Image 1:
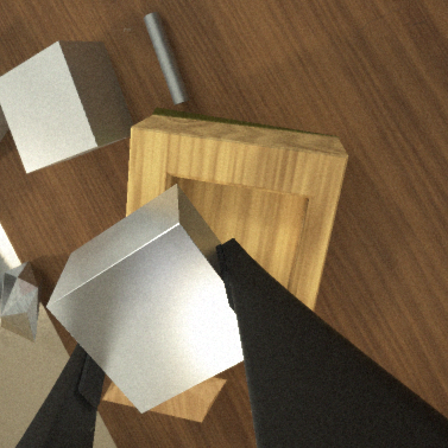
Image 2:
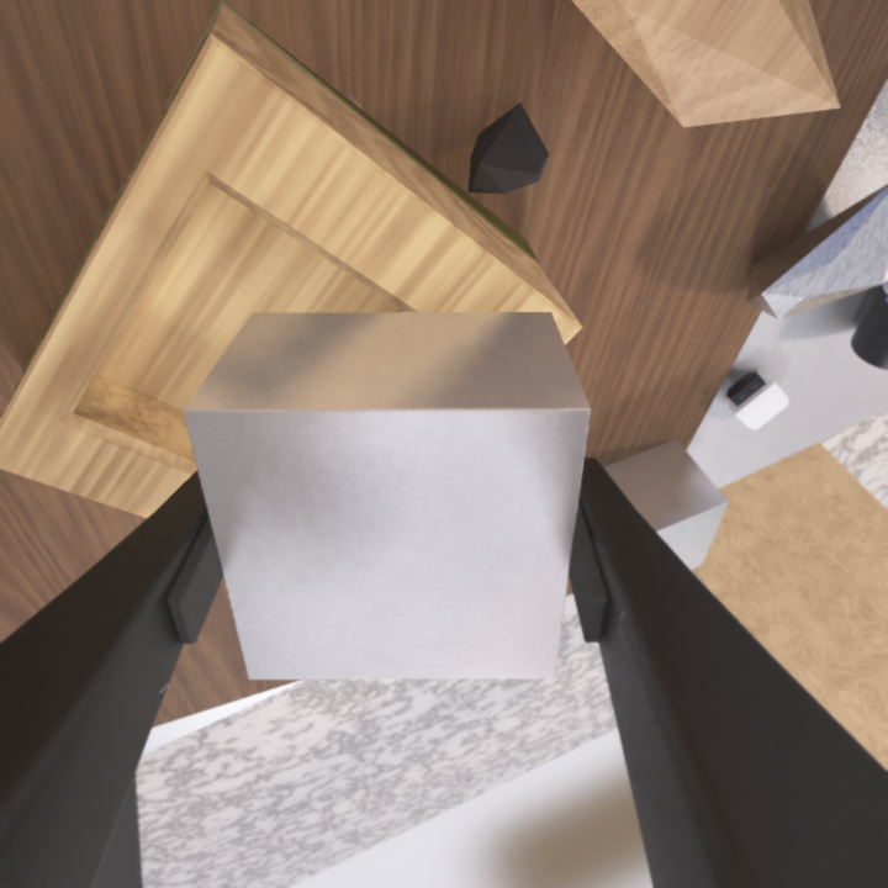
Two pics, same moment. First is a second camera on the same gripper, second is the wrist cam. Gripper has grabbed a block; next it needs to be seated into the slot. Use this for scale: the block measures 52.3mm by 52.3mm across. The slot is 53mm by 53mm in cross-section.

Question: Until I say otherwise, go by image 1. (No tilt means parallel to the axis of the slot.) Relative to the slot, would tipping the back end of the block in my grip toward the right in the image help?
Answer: No
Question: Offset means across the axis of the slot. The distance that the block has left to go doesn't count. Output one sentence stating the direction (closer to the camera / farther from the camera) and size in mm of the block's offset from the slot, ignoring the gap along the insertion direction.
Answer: The block is 14.5 mm farther from the camera.
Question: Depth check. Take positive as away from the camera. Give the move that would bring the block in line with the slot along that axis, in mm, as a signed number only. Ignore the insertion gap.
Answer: -14.5
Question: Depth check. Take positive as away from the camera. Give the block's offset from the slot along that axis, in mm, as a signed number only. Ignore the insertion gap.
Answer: +14.5
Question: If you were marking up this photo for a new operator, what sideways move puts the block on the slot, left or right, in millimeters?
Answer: Right, 22.0 mm
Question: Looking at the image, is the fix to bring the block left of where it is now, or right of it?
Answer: The fix is to bring it right.
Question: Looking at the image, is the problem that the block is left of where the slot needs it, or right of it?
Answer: It's left of it.
